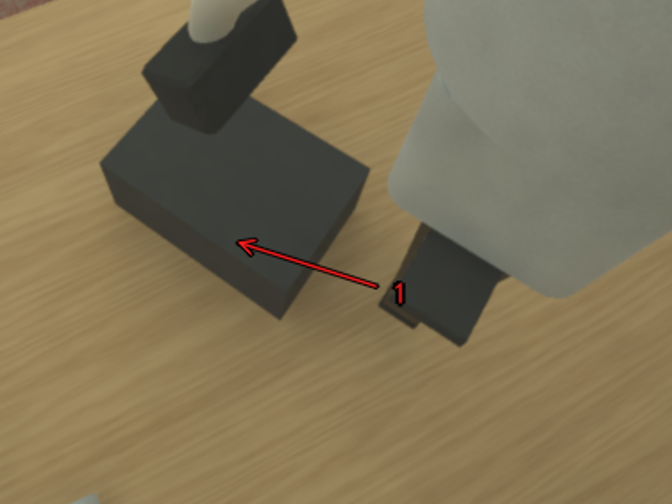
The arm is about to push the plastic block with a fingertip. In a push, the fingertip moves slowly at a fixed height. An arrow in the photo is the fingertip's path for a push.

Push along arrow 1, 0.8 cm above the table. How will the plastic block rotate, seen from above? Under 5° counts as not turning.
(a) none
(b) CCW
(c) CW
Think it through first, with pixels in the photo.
The push goes from [376, 286] to [239, 242].
In the photo, it goes mostly left.
The center of mass is at [234, 187]. Projected to the push's height, it's at [235, 199].
The push's line passes below the center of mass.
Pushing left, below the center of mass, turns it clockwise.
Answer: c
